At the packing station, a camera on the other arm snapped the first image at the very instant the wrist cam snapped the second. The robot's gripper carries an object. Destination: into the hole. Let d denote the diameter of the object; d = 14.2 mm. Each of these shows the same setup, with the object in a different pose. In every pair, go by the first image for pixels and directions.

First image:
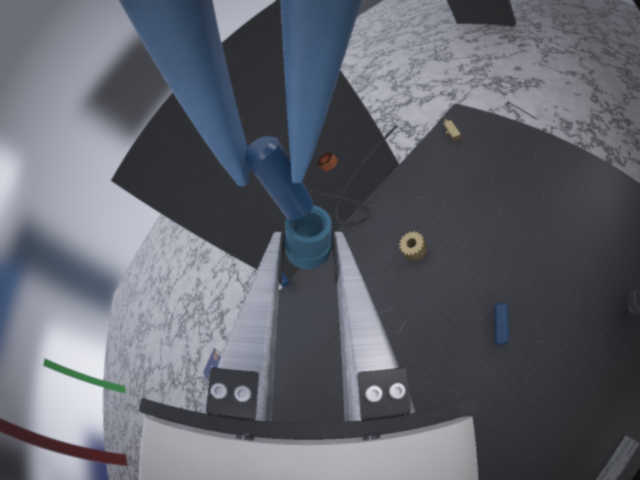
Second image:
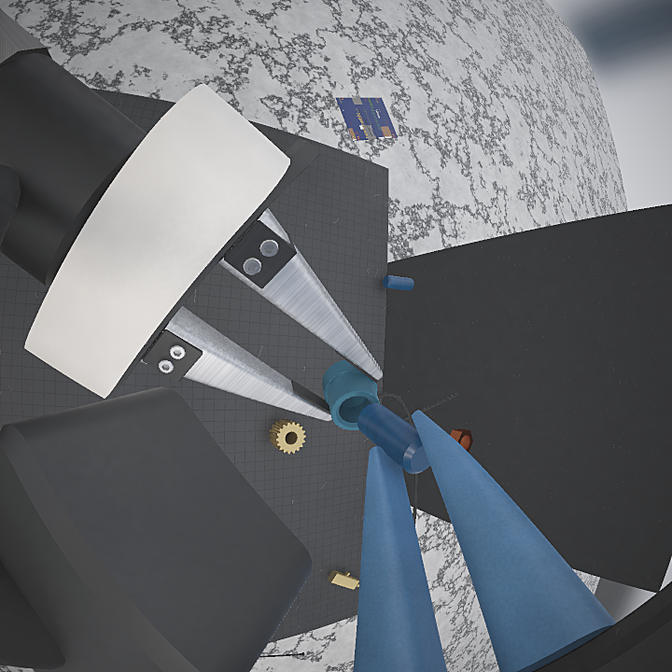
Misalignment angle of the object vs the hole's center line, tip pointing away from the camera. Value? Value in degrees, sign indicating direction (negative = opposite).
-2
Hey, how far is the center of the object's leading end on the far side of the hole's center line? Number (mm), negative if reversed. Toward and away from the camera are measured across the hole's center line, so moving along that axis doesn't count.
4.1
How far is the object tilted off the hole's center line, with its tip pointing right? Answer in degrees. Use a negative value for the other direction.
22
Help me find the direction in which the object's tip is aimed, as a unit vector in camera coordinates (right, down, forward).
[0.37, 0.52, 0.77]

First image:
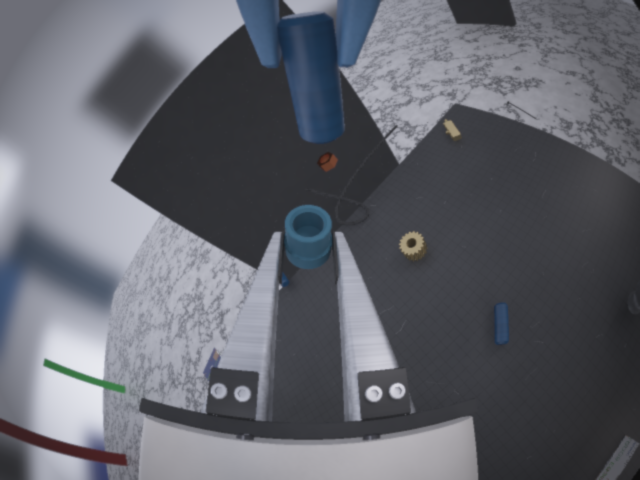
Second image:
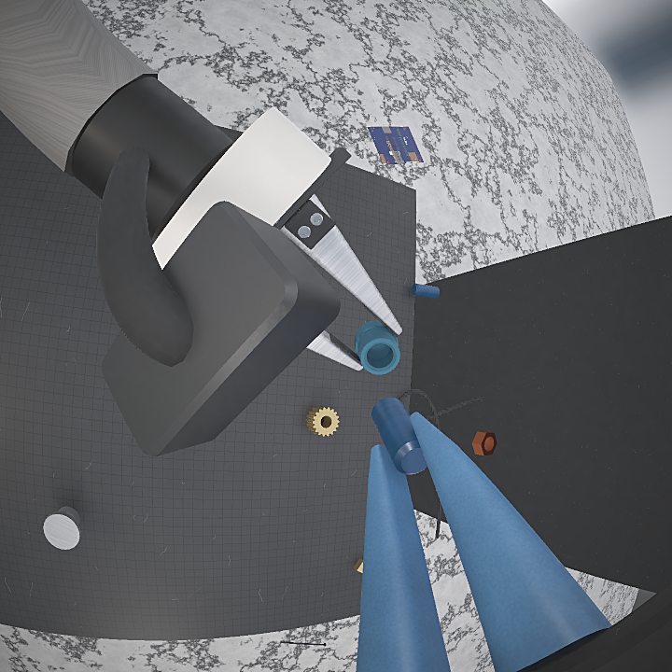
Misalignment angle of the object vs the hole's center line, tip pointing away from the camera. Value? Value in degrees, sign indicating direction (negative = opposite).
0
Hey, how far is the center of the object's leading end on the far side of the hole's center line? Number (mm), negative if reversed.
-0.3
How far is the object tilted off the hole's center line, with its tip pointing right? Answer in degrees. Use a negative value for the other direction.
9
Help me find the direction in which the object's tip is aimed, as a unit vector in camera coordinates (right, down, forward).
[0.15, 0.54, 0.83]

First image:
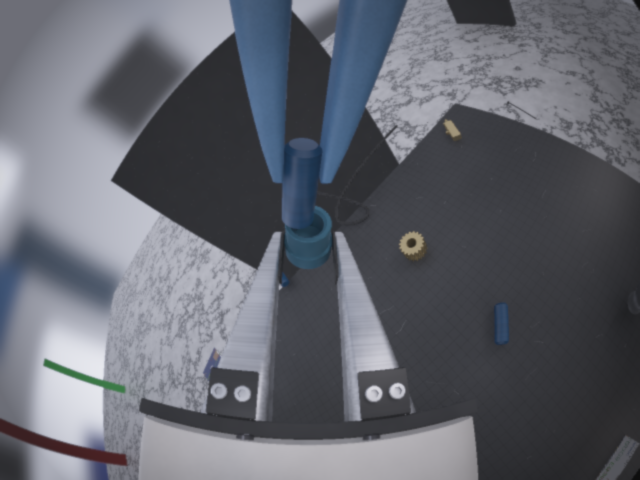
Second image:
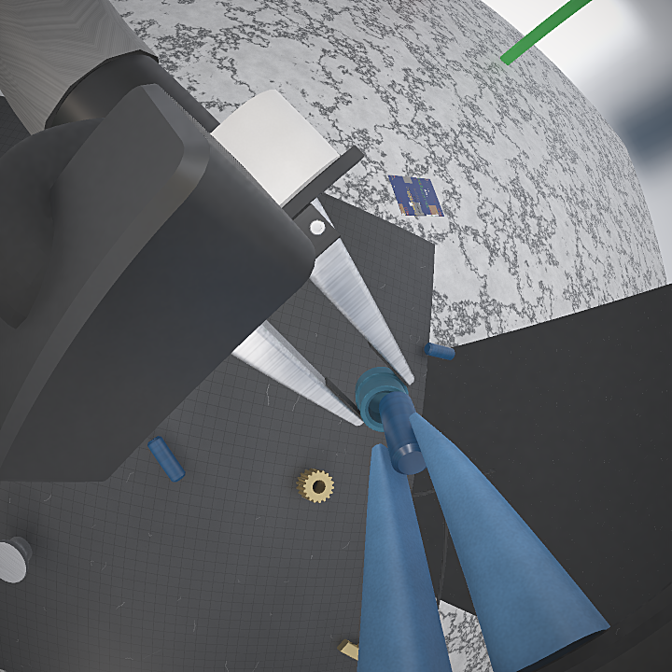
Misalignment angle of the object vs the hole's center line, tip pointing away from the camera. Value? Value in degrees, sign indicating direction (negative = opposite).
-9
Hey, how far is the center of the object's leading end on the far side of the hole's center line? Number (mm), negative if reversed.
0.3
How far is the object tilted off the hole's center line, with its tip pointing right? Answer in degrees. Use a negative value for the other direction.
-5
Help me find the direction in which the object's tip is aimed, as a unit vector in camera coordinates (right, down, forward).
[-0.08, 0.67, 0.74]

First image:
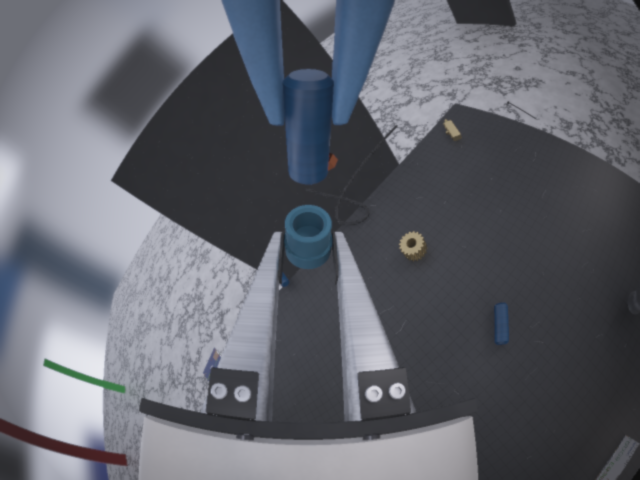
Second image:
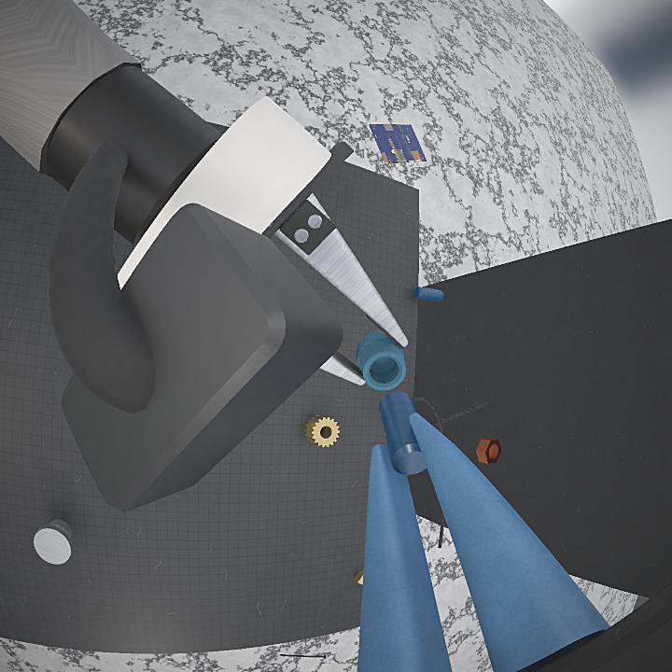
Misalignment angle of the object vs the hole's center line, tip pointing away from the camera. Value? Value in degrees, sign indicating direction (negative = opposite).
0
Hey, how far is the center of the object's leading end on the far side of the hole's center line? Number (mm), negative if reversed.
0.0
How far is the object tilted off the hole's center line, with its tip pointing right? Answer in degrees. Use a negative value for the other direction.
0
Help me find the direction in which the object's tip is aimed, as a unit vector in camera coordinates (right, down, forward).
[0.00, 0.54, 0.84]
